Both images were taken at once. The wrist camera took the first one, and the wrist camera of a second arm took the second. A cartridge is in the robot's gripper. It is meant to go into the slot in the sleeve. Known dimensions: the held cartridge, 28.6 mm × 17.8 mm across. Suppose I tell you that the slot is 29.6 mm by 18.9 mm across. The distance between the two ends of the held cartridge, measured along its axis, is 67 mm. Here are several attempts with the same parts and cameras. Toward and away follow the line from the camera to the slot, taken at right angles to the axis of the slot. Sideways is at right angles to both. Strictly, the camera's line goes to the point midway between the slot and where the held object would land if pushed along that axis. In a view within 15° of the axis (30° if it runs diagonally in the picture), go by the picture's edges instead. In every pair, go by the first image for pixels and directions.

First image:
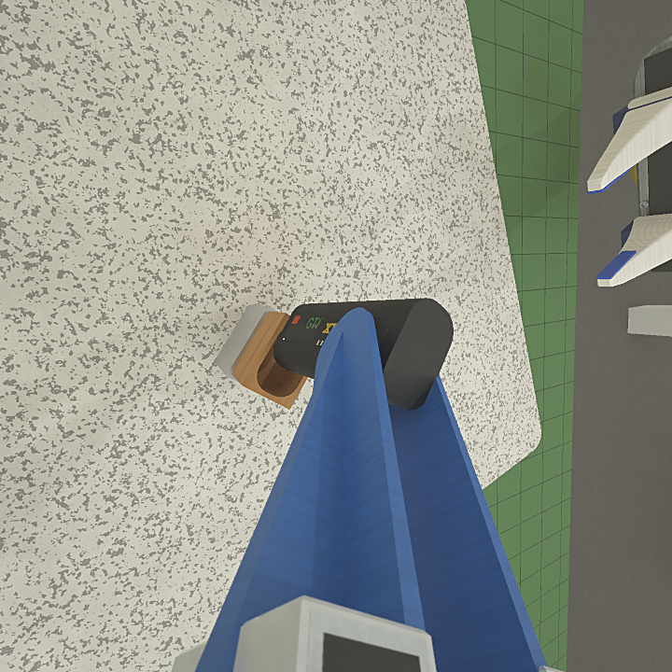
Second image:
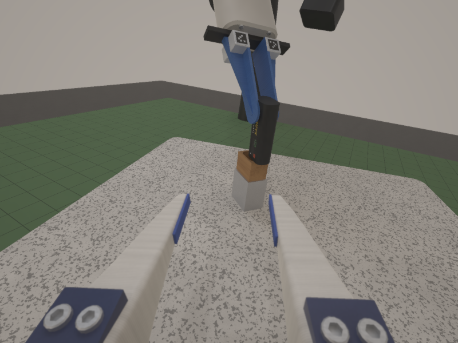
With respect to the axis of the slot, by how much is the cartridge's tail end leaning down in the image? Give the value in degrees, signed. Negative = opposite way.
-4
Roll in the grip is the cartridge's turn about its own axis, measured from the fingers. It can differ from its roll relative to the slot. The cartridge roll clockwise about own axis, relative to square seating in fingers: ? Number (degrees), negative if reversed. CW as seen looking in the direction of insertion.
-1
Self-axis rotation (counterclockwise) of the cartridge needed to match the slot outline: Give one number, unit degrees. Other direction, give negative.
0
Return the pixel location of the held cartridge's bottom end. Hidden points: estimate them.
(301, 337)
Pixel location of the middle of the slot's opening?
(287, 362)
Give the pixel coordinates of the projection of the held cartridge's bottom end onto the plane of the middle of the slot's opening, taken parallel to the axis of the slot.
(299, 337)

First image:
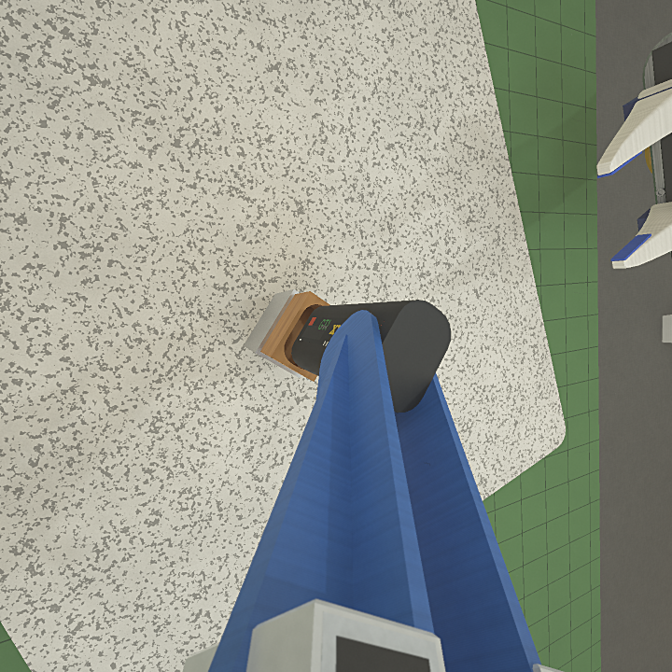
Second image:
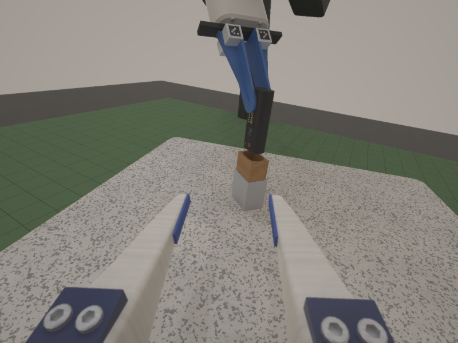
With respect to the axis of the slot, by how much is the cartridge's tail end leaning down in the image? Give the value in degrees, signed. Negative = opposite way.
0
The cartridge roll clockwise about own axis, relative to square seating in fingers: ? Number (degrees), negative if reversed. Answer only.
0
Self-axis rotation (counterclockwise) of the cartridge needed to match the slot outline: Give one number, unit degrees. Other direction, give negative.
0
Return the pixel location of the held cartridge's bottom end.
(319, 339)
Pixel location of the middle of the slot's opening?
(312, 336)
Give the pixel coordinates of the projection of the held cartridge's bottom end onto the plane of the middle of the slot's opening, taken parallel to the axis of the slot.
(312, 337)

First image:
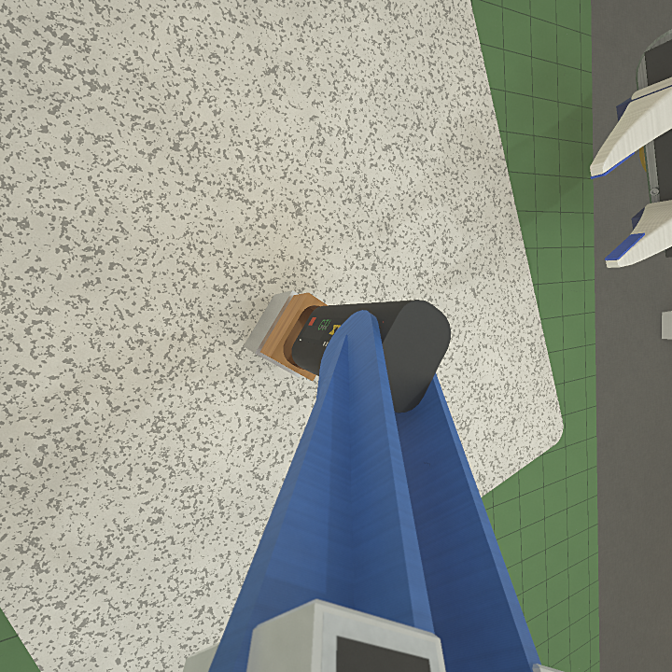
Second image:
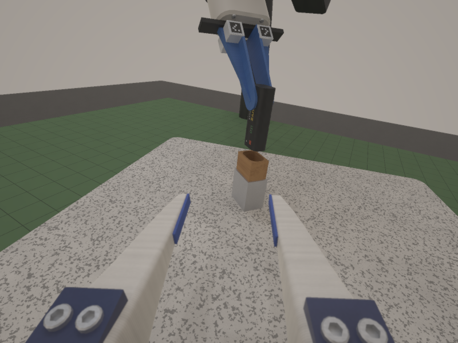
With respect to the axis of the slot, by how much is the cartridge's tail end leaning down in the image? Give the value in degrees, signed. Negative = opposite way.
0
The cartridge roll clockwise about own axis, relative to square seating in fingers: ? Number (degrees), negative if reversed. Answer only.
0
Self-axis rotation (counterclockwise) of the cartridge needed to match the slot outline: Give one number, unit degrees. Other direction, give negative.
0
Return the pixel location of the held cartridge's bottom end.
(319, 339)
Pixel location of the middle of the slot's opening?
(310, 337)
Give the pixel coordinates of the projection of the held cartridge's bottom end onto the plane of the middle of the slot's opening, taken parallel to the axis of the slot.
(310, 337)

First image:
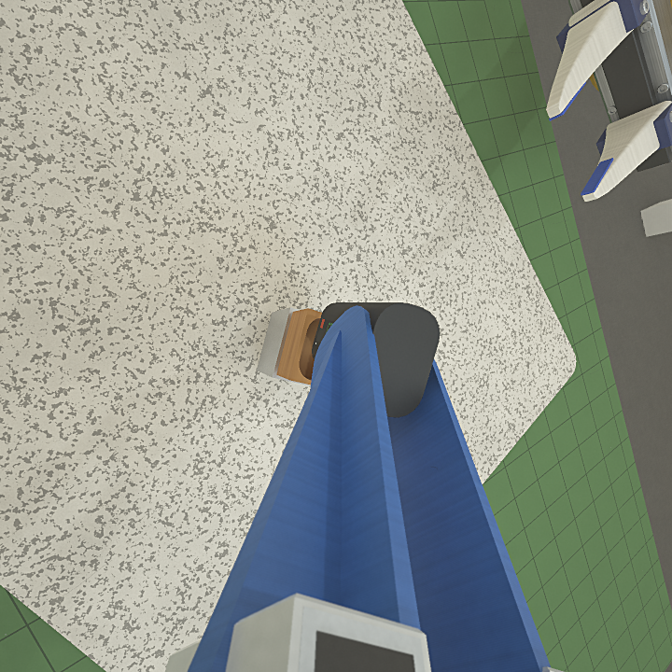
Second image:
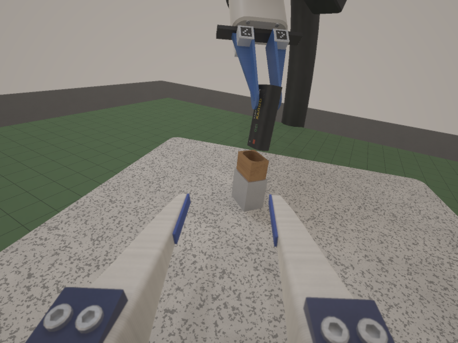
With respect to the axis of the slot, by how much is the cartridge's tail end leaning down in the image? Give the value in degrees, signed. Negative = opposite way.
6
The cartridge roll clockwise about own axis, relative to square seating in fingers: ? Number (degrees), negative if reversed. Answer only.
-16
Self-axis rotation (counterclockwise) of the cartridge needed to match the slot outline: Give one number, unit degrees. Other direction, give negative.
0
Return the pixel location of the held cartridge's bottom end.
(336, 336)
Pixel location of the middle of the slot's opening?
(322, 349)
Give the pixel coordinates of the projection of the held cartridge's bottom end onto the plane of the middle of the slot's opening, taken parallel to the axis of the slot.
(324, 336)

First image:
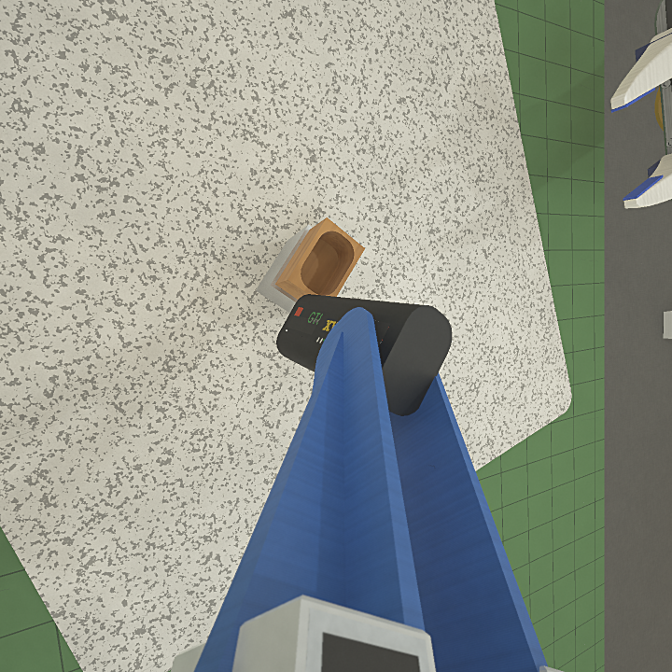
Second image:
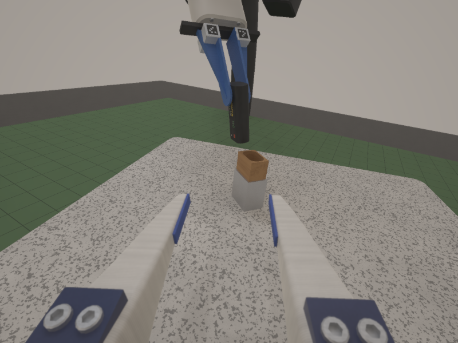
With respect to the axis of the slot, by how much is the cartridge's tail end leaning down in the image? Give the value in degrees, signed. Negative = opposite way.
6
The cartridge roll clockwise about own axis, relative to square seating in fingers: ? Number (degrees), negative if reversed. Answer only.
-2
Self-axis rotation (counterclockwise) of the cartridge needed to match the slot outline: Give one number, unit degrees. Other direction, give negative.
-2
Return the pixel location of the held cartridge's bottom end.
(304, 328)
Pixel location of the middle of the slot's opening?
(328, 263)
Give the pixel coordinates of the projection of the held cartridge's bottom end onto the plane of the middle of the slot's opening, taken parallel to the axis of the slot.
(297, 327)
